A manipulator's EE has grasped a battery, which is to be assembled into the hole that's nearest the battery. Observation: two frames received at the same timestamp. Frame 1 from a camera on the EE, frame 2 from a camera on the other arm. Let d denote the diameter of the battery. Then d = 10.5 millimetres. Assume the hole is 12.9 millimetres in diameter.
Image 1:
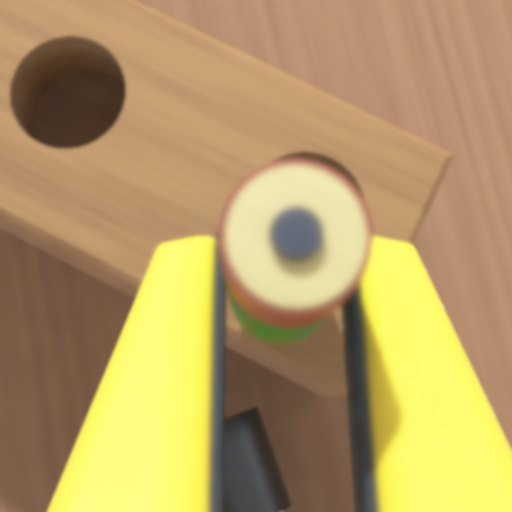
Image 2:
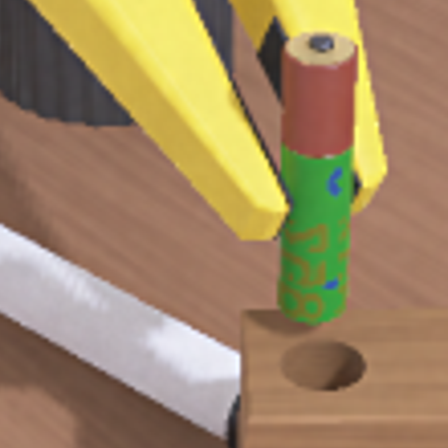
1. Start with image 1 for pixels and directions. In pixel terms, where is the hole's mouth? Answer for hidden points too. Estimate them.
(305, 210)
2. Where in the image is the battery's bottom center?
(280, 290)
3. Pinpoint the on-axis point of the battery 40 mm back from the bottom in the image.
(294, 242)
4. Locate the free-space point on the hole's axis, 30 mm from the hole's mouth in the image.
(321, 158)
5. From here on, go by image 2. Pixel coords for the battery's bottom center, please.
(312, 304)
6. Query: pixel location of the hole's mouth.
(322, 365)
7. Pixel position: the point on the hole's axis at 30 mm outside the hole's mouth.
(329, 194)
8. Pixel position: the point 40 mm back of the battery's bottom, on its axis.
(320, 72)
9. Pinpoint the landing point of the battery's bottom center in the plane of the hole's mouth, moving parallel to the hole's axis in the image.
(311, 329)
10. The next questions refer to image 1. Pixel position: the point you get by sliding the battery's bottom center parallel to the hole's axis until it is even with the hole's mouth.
(278, 293)
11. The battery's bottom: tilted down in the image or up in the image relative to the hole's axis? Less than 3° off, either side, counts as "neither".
neither
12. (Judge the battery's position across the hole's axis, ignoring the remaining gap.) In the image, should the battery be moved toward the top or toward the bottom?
Top
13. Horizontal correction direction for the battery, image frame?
right
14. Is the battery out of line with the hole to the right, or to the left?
left
